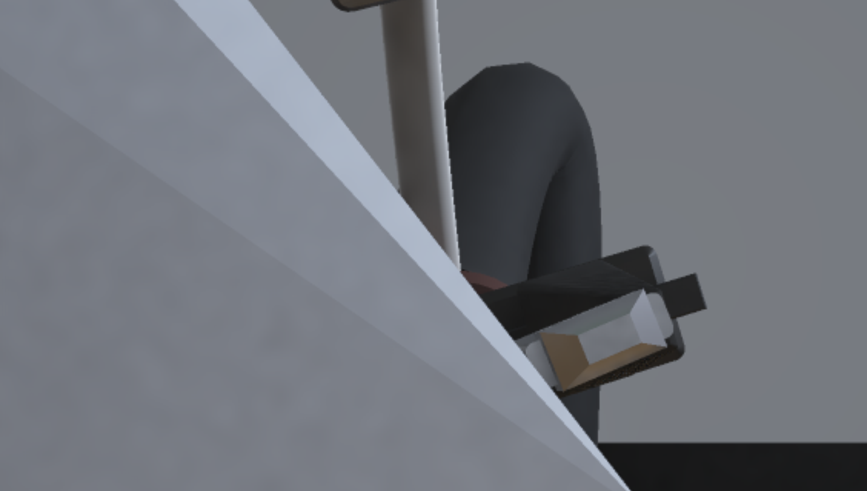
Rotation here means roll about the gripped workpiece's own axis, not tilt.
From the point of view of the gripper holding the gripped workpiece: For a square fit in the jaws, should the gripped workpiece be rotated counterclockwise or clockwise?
Counterclockwise

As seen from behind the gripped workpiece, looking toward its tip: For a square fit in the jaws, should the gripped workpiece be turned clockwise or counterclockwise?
Counterclockwise

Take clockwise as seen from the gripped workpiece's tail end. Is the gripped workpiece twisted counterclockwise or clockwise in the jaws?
Clockwise

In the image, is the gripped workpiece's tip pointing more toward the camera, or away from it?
Toward

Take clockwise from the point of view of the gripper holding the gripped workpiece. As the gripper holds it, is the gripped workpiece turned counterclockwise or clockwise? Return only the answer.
Clockwise
